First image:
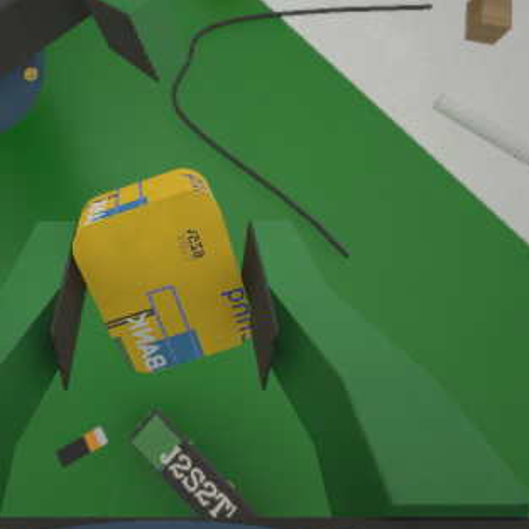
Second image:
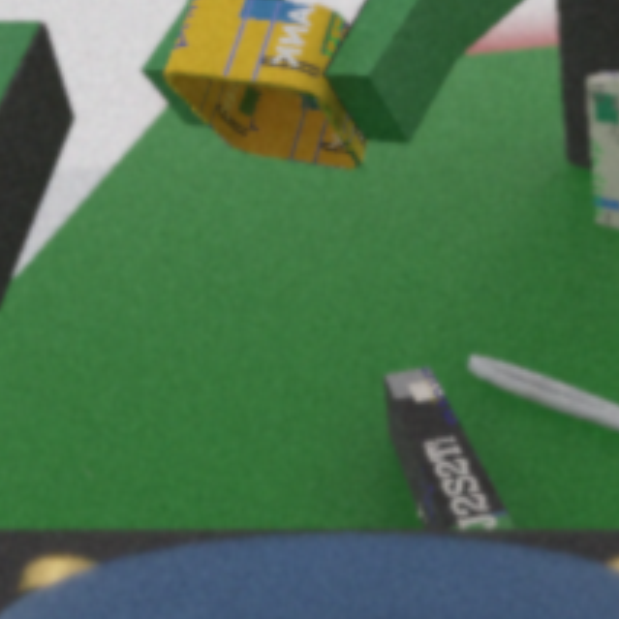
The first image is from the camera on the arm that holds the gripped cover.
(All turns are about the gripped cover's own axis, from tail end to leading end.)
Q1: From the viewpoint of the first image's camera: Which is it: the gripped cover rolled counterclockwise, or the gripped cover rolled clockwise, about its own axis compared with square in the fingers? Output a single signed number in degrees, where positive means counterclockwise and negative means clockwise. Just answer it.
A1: 18
